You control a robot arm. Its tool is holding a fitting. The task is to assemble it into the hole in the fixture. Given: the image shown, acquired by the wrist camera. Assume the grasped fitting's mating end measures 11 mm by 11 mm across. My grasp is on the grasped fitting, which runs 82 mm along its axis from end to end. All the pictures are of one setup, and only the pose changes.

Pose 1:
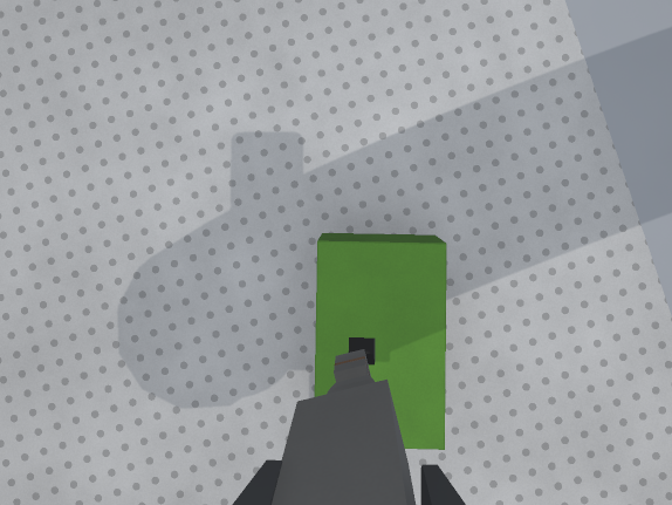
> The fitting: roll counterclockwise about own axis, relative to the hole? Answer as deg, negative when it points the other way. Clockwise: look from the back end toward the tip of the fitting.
15.0
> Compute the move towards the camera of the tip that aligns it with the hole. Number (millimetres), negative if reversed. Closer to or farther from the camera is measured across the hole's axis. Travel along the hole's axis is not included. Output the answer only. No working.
-3
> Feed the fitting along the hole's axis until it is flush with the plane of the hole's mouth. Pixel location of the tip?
[353, 343]

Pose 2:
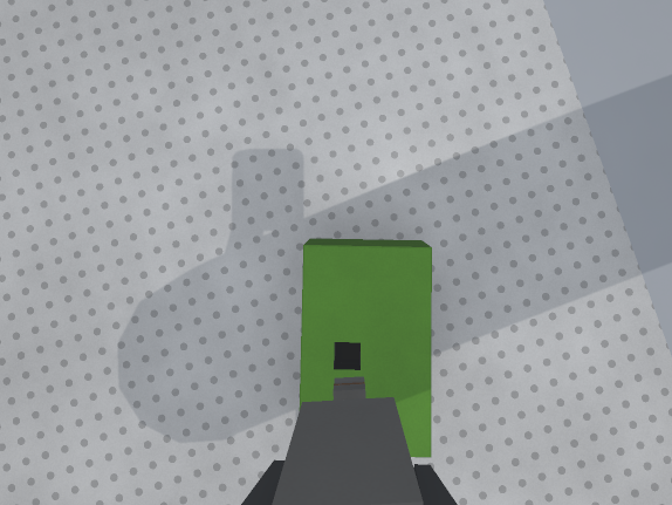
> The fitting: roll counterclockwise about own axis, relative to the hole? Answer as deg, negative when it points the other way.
3.9
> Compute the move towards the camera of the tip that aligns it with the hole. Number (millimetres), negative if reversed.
5
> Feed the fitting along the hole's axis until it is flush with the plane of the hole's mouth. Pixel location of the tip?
[350, 367]

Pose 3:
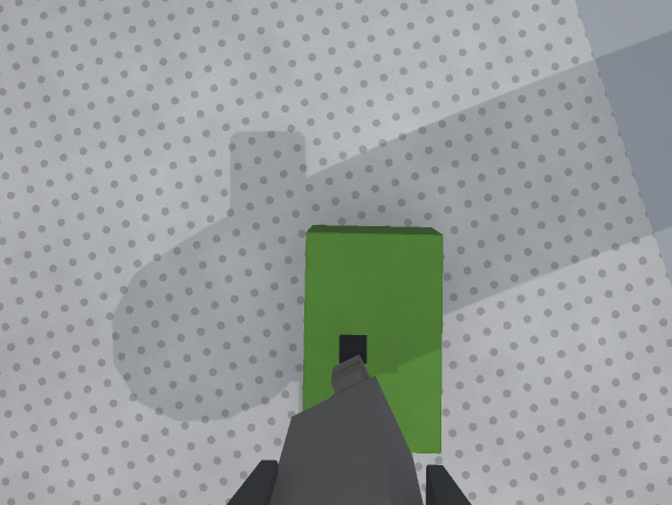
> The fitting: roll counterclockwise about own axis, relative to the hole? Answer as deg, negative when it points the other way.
26.5
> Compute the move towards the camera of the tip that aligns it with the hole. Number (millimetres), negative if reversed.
4
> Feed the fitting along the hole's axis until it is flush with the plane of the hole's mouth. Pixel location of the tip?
[352, 360]

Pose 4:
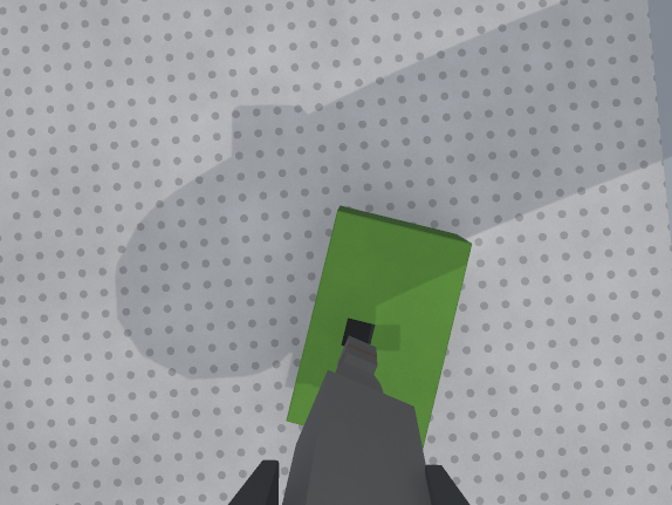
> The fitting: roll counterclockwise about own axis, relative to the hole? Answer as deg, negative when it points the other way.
-8.9
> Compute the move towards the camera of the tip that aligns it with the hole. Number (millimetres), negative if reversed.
3
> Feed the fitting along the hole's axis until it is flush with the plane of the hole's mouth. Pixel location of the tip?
[357, 342]

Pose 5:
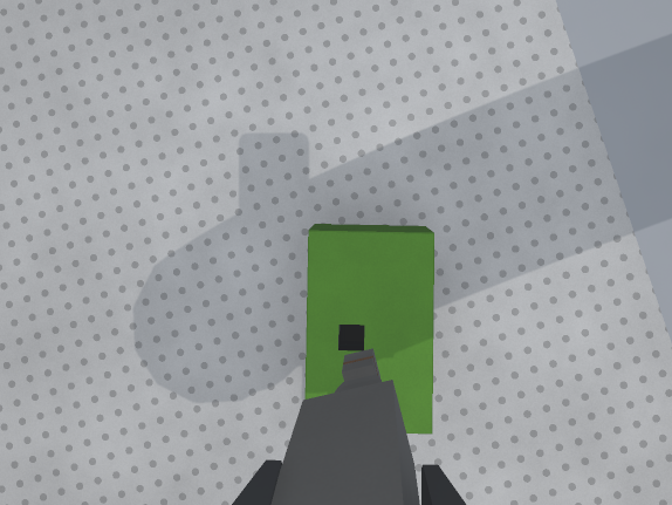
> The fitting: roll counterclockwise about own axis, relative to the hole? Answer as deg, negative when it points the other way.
15.5
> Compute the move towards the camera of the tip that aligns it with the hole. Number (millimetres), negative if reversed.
0
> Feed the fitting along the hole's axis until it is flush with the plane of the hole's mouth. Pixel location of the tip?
[362, 338]

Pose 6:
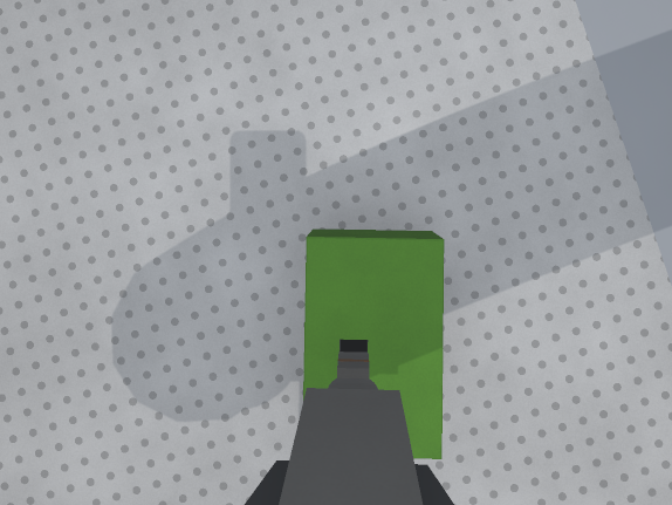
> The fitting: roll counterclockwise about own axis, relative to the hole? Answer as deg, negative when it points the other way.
0.0
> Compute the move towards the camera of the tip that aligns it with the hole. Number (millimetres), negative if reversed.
0
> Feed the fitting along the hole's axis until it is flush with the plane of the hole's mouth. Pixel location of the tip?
[353, 354]

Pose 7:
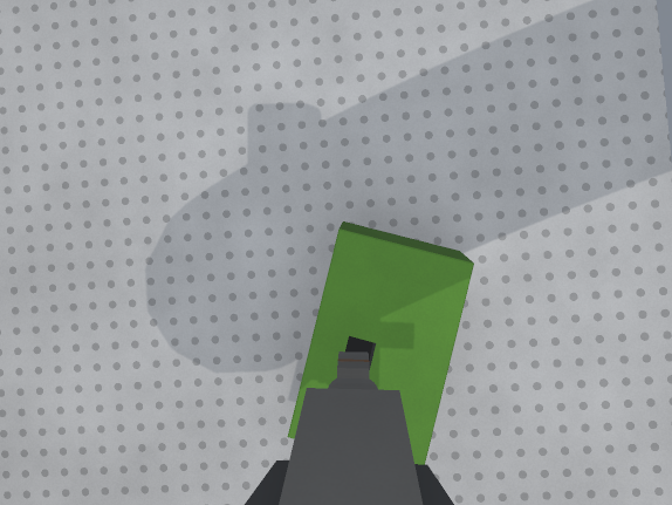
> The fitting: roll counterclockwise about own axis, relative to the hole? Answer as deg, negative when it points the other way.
13.0
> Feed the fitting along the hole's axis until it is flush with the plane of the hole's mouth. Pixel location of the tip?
[354, 353]
